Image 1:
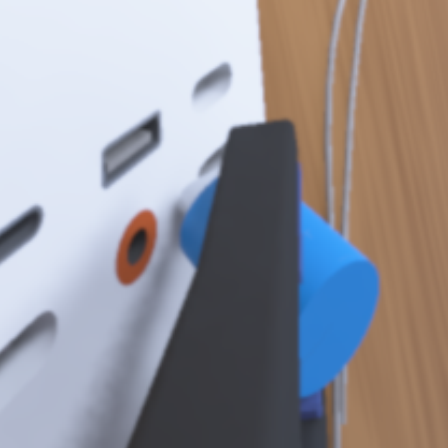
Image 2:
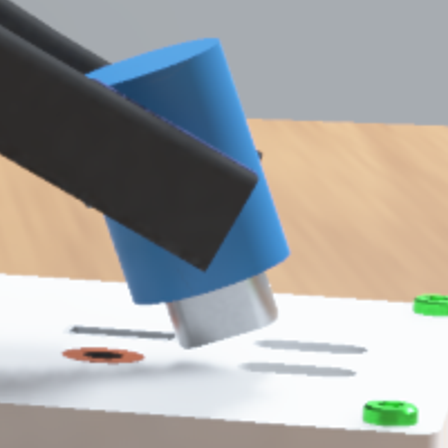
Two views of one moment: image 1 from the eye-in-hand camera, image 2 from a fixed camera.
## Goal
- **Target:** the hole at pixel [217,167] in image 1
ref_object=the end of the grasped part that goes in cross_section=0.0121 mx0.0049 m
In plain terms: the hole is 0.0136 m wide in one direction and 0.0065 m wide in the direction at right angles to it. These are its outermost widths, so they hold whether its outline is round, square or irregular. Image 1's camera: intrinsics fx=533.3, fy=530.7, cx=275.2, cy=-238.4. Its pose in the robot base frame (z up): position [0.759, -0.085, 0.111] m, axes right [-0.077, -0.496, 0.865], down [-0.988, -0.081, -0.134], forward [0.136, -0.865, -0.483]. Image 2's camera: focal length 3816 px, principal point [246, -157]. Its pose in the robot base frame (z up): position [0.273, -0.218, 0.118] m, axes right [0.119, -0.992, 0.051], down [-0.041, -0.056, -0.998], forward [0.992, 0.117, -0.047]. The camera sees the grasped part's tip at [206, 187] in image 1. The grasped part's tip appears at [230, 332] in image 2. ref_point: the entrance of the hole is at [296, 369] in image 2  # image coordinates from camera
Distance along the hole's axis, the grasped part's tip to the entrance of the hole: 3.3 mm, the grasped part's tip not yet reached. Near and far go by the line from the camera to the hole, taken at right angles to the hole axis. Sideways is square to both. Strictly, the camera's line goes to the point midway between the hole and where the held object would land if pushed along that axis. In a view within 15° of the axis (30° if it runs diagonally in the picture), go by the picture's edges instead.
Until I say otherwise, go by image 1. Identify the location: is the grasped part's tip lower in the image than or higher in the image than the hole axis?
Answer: lower
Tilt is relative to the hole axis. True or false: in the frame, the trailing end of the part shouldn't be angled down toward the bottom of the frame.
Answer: True
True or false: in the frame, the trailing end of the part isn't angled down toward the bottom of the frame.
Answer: False
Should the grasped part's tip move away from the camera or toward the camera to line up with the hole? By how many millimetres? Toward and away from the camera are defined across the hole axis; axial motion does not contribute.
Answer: away, 7 mm
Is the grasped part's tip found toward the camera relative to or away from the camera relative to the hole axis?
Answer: toward
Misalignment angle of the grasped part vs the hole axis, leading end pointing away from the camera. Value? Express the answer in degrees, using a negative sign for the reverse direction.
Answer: 13
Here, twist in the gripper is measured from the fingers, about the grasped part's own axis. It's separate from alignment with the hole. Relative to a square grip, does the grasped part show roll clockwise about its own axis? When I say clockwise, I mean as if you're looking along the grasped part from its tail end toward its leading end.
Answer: yes
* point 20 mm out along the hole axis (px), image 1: [308, 193]
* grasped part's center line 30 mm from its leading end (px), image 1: [323, 312]
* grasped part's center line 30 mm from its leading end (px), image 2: [146, 83]
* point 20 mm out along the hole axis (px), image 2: [306, 192]
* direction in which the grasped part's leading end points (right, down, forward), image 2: [0.31, 0.94, 0.12]
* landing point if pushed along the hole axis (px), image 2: [228, 362]
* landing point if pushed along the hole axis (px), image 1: [191, 182]
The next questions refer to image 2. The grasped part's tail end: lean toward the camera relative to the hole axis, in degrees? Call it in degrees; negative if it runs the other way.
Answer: 5
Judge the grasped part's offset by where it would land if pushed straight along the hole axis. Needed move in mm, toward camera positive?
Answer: 2 mm
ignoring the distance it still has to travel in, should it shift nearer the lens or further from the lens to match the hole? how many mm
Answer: nearer the lens, 2 mm
